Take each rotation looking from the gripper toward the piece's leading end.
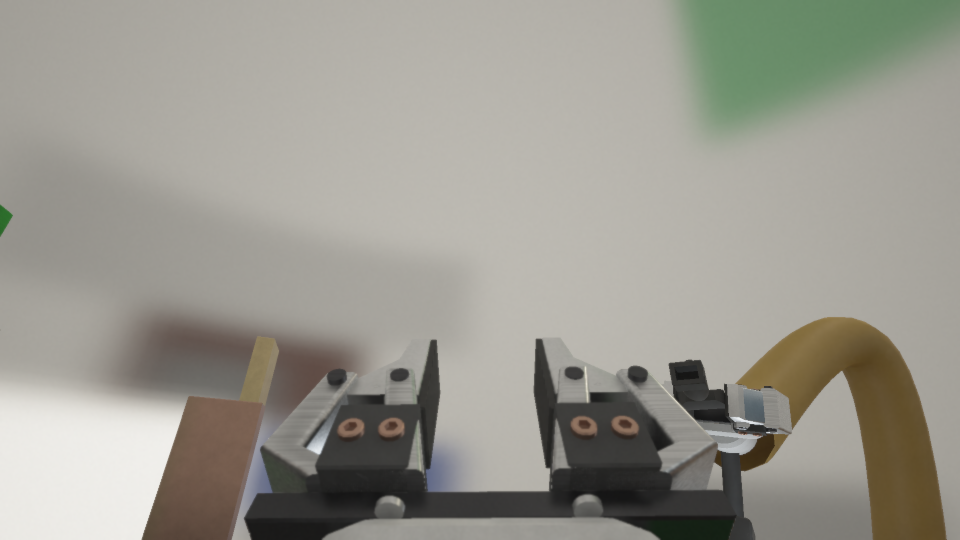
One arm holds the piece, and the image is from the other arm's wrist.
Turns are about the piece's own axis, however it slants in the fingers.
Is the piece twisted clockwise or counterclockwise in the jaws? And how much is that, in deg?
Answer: clockwise, 9°

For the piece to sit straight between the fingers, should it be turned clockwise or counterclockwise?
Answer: counterclockwise
